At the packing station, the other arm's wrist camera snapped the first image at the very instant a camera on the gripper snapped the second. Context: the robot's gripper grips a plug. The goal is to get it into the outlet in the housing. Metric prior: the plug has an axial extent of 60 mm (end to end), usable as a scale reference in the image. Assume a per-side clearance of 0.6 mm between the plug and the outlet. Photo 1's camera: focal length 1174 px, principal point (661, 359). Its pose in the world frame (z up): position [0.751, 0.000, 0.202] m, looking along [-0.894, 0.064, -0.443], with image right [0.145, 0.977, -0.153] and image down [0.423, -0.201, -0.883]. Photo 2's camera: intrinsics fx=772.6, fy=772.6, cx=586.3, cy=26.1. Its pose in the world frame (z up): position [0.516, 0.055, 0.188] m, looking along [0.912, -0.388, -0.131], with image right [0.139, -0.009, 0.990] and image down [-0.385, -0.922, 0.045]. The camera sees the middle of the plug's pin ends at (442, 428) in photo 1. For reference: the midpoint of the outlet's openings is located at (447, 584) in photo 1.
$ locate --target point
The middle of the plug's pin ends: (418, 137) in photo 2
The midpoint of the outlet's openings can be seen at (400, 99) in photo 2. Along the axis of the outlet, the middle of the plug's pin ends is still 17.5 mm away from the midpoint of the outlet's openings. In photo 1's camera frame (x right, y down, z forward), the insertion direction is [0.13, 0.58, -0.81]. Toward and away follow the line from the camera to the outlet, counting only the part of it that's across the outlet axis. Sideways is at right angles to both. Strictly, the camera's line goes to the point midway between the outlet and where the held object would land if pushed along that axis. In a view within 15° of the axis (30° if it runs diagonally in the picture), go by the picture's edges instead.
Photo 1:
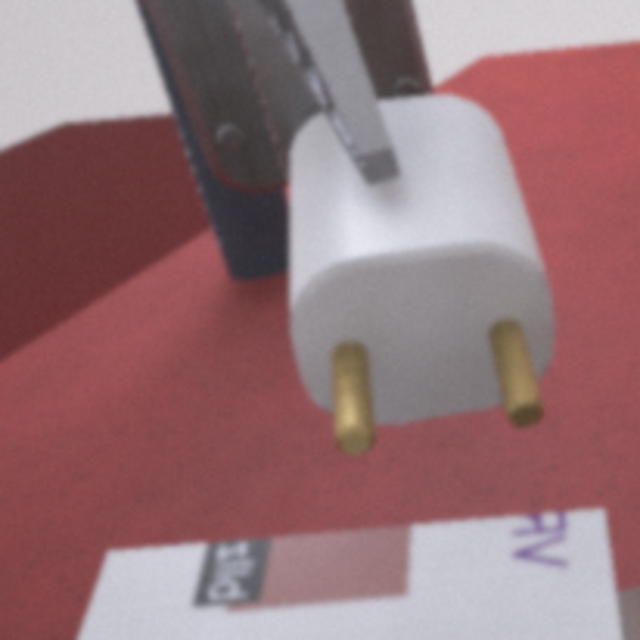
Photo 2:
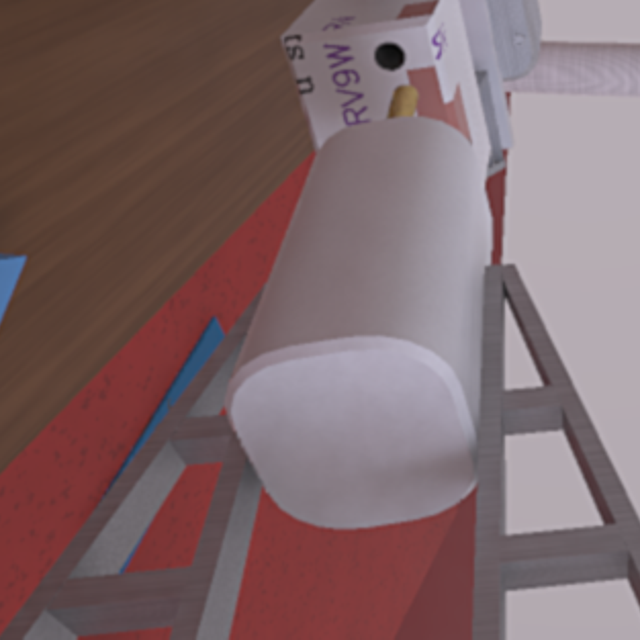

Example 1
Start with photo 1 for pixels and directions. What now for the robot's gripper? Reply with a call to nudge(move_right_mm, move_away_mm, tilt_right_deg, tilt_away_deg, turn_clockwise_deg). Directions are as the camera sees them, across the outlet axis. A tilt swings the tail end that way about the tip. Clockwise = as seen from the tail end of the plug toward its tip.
nudge(1.0, 6.5, 7, 1, -1)
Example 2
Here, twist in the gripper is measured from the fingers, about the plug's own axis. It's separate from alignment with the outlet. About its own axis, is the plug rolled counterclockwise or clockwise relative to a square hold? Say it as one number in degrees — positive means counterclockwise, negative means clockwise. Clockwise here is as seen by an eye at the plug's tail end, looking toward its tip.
6
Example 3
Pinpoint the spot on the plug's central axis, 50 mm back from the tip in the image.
(407, 208)
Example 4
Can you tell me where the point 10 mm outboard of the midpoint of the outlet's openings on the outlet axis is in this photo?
(448, 517)
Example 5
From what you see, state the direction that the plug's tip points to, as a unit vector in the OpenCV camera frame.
[0.25, 0.59, -0.77]
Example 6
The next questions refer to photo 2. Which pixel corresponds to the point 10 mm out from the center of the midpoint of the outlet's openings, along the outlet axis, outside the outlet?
(390, 122)
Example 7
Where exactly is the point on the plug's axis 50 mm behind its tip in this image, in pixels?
(372, 370)
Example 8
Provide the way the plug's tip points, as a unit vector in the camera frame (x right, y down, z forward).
[-0.08, -0.45, 0.89]
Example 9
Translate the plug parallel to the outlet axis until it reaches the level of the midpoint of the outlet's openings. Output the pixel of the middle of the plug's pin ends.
(432, 95)
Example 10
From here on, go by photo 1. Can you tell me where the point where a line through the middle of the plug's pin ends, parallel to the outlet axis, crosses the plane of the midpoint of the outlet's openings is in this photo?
(439, 538)
